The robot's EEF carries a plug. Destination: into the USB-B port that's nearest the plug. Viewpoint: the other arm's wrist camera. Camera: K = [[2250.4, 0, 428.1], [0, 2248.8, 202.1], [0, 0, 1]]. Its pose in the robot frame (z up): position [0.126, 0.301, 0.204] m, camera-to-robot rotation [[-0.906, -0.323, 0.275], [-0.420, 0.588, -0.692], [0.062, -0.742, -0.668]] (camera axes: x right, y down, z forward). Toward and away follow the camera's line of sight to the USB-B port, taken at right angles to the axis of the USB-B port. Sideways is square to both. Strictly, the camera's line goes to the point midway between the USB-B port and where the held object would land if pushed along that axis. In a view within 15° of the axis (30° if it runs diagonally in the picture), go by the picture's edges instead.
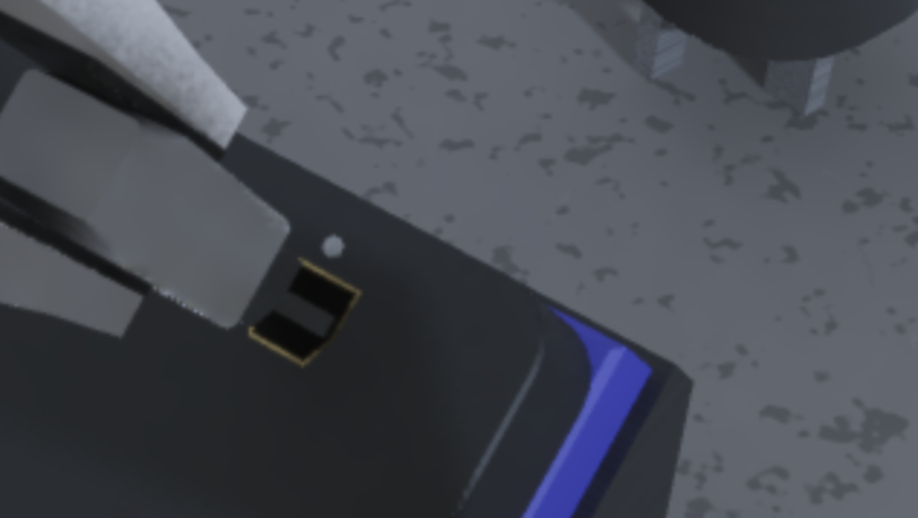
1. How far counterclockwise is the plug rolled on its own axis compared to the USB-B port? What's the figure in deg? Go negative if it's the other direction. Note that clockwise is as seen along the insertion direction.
1
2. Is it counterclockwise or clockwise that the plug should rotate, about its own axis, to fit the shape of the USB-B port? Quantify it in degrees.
Clockwise, 1 degree
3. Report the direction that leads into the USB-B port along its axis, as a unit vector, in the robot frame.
[-0.11, -0.61, -0.78]
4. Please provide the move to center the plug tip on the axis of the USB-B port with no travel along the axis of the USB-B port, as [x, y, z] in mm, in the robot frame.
[-0.9, 0.2, -0.1]
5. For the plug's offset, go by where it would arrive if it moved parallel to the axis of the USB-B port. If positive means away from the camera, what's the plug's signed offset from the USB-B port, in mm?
+1.0 mm
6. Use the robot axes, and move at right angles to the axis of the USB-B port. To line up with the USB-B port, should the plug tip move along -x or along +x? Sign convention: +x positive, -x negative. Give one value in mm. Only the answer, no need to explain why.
-0.9
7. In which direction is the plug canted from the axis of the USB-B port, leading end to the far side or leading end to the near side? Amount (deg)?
Far side, 2 degrees
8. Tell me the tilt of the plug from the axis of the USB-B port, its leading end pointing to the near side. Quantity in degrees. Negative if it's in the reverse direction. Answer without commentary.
-2
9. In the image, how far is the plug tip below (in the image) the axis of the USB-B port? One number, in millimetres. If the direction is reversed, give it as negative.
-0.1
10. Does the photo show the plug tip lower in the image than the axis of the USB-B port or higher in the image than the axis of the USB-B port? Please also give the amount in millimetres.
Higher, 0.1 mm
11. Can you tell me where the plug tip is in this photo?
(248, 279)
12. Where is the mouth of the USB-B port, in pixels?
(298, 310)
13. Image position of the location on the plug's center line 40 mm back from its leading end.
(62, 146)
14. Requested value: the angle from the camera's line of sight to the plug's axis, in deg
25 degrees
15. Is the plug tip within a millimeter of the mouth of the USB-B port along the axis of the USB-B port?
No
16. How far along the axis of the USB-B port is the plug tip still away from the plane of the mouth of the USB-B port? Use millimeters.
10.6 mm
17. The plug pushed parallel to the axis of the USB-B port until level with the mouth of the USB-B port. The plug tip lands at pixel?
(291, 304)
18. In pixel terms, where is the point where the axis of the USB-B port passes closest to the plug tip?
(255, 284)
